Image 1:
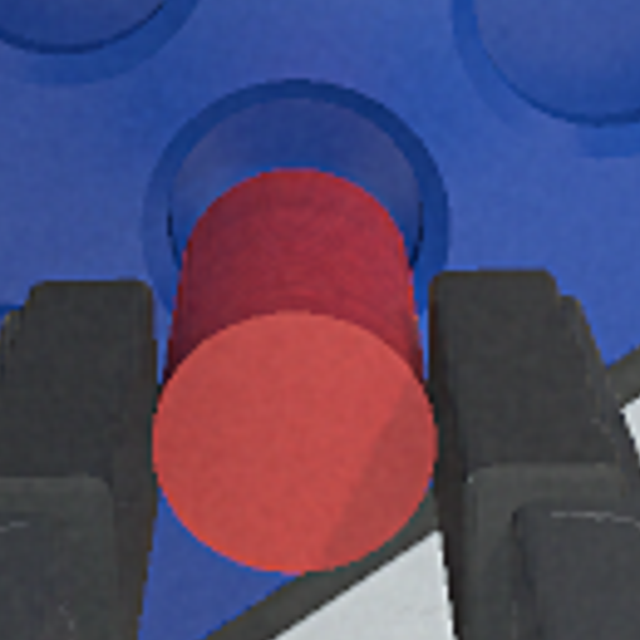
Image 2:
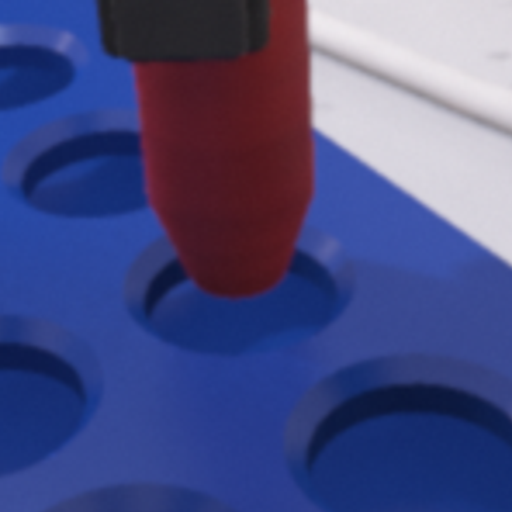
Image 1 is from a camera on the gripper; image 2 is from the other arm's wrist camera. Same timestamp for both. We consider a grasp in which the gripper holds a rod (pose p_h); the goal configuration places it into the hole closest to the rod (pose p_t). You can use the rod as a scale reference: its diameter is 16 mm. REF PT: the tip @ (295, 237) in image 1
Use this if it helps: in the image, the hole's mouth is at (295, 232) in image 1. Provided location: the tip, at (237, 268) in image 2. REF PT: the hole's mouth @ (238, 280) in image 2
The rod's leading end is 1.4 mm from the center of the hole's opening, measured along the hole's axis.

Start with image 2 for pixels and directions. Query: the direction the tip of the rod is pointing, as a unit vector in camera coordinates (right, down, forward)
[0.09, 0.82, 0.57]
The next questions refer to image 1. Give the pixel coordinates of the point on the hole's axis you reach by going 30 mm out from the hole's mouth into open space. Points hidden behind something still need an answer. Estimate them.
(294, 379)
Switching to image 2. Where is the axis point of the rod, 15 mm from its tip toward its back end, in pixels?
(227, 139)
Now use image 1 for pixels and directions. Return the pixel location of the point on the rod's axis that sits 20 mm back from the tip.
(294, 331)
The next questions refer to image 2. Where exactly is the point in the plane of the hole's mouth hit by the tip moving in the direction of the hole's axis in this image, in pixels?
(238, 280)
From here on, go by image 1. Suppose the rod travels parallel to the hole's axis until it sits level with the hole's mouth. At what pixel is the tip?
(295, 232)
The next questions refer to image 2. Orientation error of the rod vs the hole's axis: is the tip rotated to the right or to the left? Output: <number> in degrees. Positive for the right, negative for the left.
0
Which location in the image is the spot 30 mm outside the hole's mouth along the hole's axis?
(217, 8)
